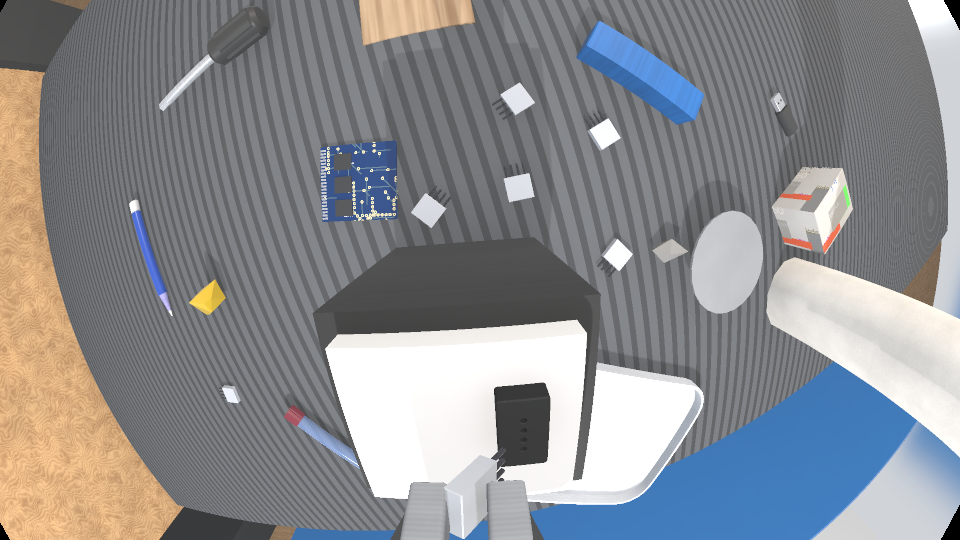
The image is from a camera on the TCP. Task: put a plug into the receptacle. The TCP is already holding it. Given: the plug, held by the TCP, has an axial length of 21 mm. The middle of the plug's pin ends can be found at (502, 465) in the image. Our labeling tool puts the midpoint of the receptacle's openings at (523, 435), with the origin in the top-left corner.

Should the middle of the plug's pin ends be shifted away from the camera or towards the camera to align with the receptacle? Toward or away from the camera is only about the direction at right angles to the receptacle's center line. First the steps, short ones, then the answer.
Tip at (502, 465), receptacle at (523, 435)
Gap along the axis ≈ 7.1 mm
Pushed straight in, it lands at (501, 446)
Its miss has a component of 7.7 px away from the camera
Scale that way ≈ 2.61 px/mm
Offset = 7.7 / 2.61 = 3.0 mm
Final answer: Towards
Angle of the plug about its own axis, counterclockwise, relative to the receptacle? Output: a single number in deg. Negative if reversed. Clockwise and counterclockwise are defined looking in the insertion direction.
-2
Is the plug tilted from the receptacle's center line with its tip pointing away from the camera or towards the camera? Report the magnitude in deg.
Away, 12 degrees
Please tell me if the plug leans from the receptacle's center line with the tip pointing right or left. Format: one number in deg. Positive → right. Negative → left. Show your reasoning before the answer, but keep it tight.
Tip at (502, 465)
20 mm back along its center line: (456, 512)
If it were straight, that would be at (508, 528)
The difference has a component of 49.2 px left
At about 4.76 px/mm, that's 49.2 / 4.76 = 10.3 mm
Its tail end leans asin(10.3 / 20) = 31° that way, so its tip points right
Final answer: 31
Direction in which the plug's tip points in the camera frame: [0.54, -0.09, 0.84]
